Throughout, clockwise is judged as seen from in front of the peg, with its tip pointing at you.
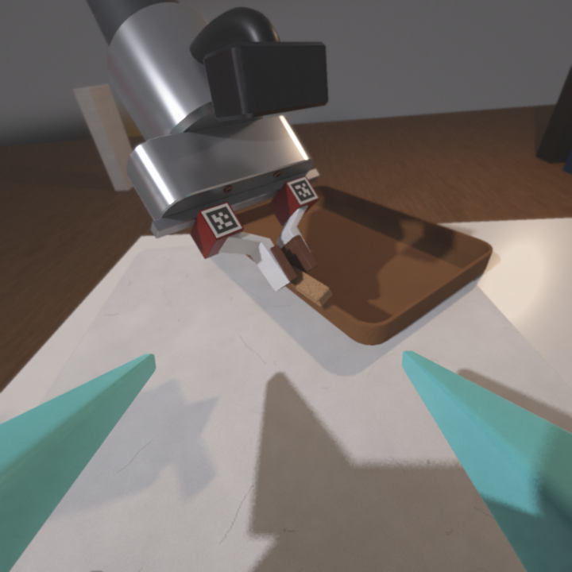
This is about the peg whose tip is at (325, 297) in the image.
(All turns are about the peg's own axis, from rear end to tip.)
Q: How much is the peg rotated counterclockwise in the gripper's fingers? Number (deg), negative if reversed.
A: 25
